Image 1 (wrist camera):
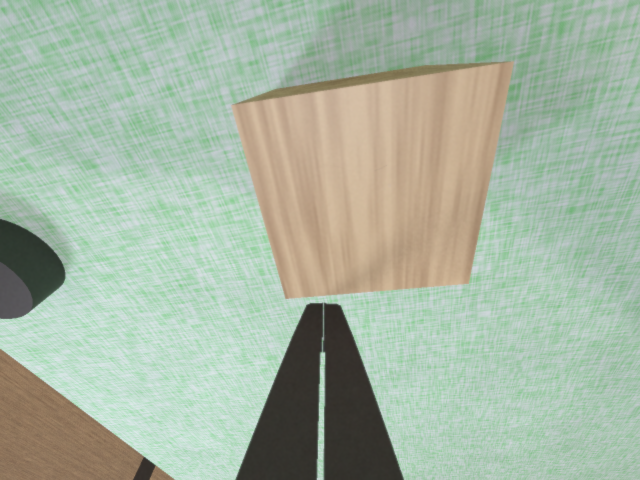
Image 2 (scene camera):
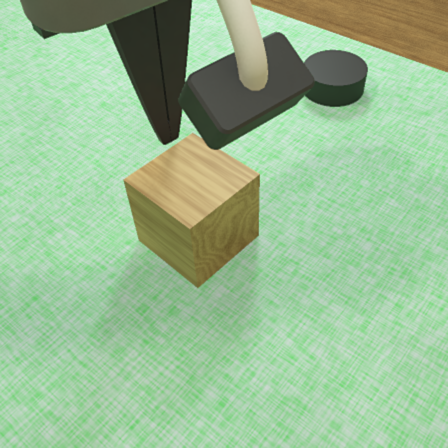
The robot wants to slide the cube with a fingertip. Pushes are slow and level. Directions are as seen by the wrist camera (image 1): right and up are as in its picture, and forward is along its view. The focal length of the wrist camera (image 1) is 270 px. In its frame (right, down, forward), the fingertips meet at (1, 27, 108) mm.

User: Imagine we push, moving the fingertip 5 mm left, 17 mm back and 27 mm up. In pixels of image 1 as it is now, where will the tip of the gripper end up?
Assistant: (310, 240)

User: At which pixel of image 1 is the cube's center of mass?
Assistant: (359, 174)

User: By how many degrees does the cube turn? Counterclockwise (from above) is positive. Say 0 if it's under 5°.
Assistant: -18
